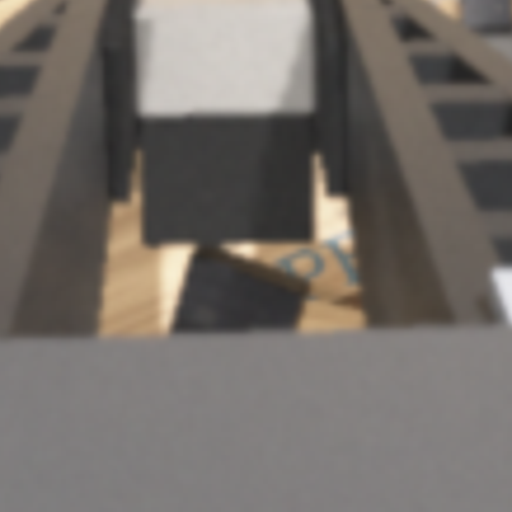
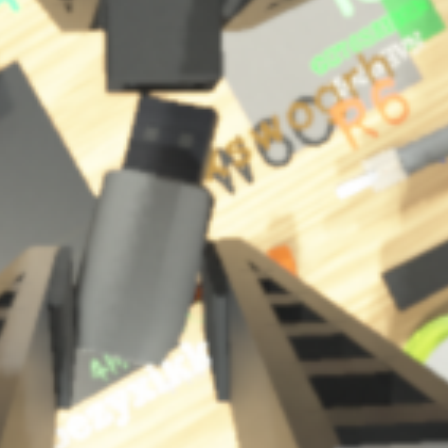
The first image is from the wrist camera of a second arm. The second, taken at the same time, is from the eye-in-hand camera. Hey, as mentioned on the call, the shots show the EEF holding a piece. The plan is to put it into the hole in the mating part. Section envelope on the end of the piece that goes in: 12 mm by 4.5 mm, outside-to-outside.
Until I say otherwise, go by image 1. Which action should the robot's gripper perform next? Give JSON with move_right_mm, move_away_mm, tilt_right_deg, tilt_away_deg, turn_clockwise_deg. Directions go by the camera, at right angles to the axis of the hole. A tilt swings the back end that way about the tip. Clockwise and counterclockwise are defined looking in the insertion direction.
{"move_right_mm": -2.1, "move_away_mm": 2.2, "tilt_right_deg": 16, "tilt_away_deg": 0, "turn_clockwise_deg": 18}
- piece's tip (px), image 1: (251, 266)
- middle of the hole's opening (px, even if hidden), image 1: (229, 228)
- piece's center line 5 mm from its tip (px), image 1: (238, 311)
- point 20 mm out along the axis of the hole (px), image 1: (234, 411)
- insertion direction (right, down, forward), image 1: [-0.03, -0.97, -0.25]
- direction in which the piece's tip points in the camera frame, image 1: [0.25, -0.94, -0.24]
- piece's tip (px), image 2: (180, 104)
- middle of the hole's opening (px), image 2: (163, 87)
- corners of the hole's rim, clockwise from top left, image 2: (123, 83), (207, 82), (202, 90), (121, 91)
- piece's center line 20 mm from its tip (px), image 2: (148, 235)
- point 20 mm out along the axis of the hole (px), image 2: (169, 221)
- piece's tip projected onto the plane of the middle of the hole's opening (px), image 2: (179, 83)
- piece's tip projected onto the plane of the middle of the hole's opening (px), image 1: (250, 236)
